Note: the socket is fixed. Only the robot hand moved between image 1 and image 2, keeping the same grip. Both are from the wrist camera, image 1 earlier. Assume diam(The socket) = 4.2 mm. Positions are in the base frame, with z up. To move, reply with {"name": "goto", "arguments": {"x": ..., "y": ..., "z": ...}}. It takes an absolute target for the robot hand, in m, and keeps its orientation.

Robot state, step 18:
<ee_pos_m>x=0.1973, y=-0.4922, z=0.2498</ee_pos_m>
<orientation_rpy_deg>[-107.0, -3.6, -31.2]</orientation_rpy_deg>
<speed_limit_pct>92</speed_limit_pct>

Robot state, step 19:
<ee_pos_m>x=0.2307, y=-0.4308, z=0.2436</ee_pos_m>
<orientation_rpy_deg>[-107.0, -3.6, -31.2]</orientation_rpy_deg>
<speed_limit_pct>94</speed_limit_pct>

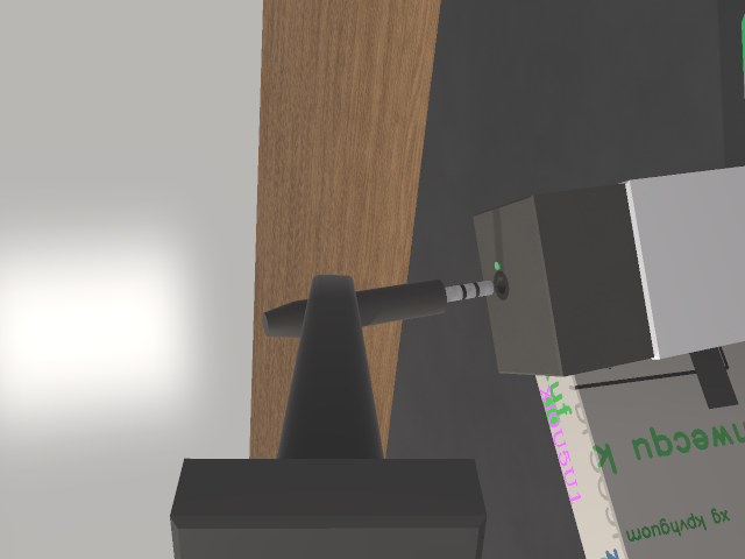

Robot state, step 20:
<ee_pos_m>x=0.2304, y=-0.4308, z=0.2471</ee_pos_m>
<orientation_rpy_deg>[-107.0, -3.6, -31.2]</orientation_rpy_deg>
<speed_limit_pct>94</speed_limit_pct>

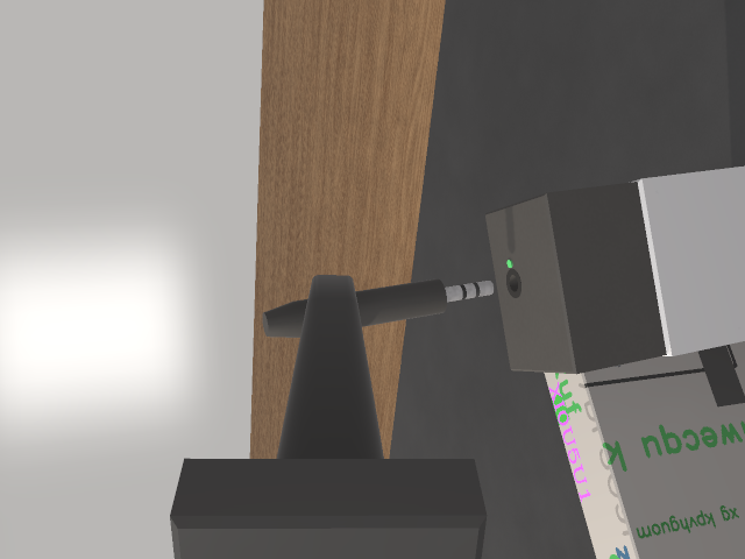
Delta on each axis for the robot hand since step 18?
x=0.0331, y=0.0614, z=-0.0027
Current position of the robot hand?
x=0.2304, y=-0.4308, z=0.2471
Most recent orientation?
[-107.0, -3.6, -31.2]
